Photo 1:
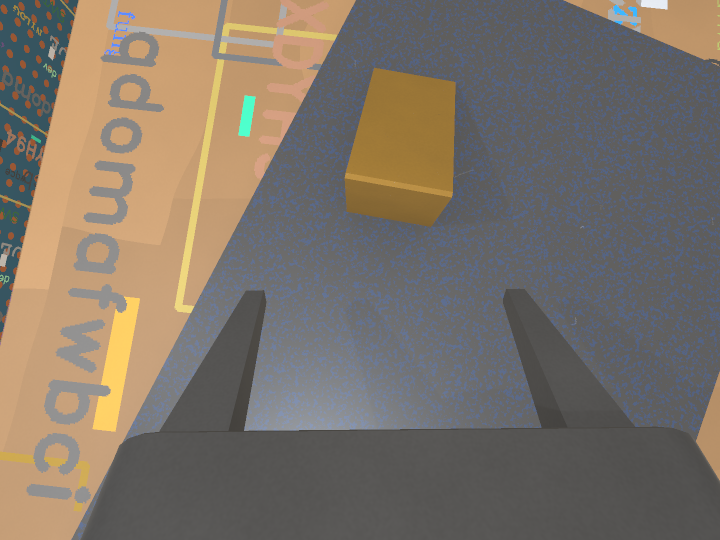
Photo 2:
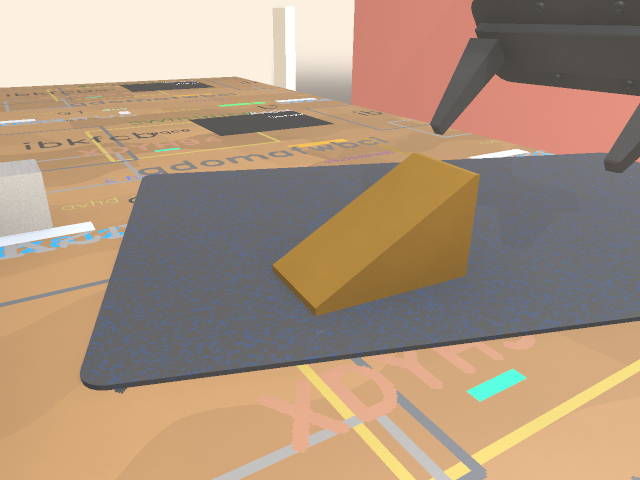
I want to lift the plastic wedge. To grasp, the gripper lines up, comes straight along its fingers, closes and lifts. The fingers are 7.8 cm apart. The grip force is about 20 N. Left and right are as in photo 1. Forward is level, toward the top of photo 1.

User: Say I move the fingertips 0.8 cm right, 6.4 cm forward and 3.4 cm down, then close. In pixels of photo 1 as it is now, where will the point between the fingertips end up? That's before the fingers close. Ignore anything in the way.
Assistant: (398, 152)

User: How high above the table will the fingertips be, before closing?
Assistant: 1.0 cm

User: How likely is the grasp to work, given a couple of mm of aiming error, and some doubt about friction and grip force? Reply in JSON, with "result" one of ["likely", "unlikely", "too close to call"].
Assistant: {"result": "likely"}

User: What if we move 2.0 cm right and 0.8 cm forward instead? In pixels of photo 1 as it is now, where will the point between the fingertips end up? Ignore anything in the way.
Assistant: (446, 269)

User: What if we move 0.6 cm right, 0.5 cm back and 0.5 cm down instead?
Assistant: (403, 310)

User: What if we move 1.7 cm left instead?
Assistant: (331, 295)
